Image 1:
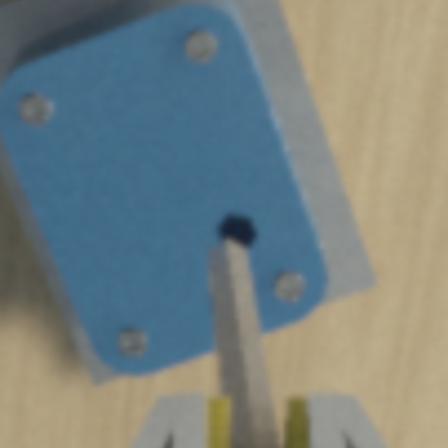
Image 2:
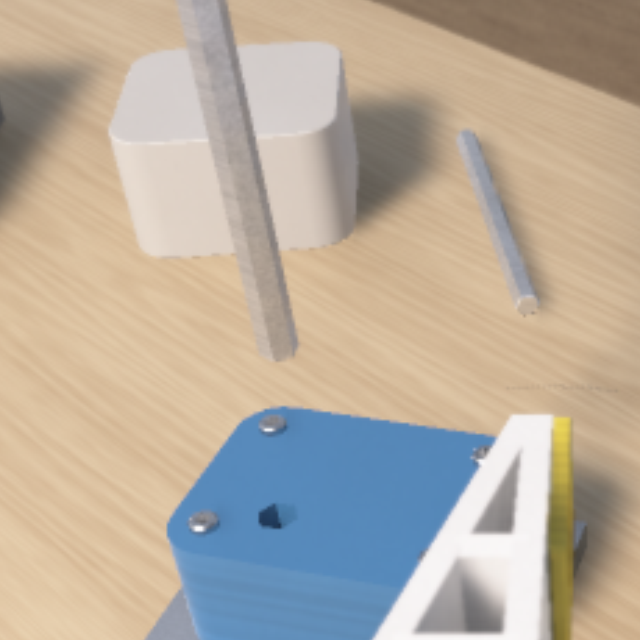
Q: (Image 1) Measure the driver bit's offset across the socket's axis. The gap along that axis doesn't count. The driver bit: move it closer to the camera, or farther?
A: Farther
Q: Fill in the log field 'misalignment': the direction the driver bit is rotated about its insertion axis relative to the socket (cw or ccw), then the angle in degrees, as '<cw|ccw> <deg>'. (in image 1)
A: cw 21
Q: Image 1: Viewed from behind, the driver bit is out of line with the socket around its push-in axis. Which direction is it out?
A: Clockwise
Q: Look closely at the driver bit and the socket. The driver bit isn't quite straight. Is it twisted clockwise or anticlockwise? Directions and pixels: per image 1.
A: clockwise
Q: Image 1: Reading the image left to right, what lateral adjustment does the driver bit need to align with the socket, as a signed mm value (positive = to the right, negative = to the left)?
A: +1 mm
